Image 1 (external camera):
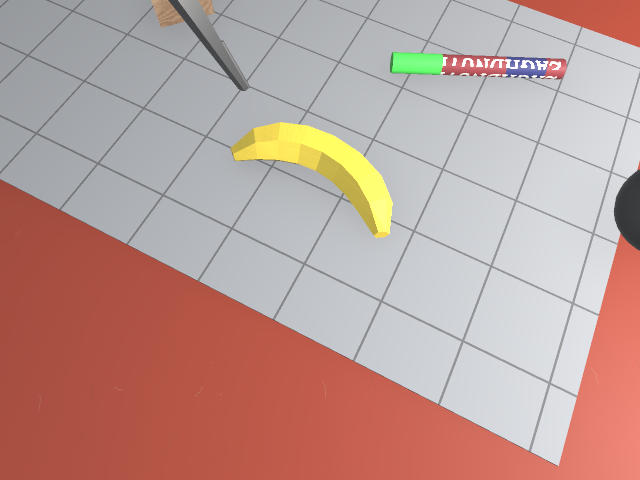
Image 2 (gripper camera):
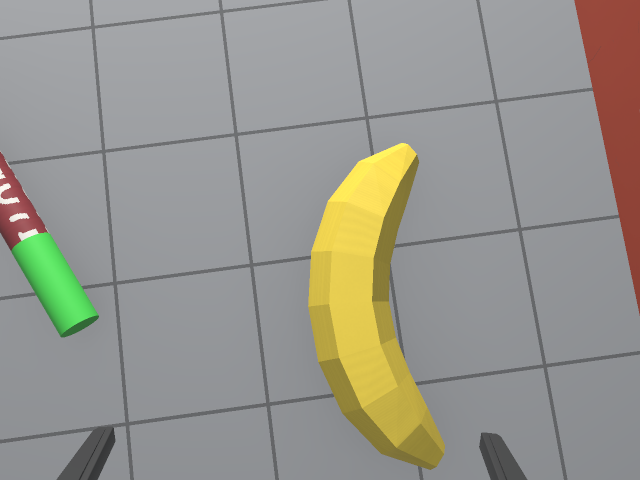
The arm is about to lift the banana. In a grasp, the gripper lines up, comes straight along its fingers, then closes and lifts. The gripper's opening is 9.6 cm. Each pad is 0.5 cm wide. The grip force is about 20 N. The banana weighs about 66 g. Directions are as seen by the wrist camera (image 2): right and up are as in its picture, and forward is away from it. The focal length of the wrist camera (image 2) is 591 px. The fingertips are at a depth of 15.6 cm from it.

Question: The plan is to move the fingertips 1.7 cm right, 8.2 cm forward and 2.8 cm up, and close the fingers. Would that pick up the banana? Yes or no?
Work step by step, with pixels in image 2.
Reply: Open fingertips: (227, 297) and (466, 301)
Their height above the table: 1.0 cm
Way in: clear.
The fingers overlap it by 2.2 cm from their tips.
Width at the pads: 3.2 cm
Once gripped, the pads press on it about 5° from head-on.
Weight: about 66 g
Center of mass: (366, 302)
The pads can hold that.
Answer: Yes
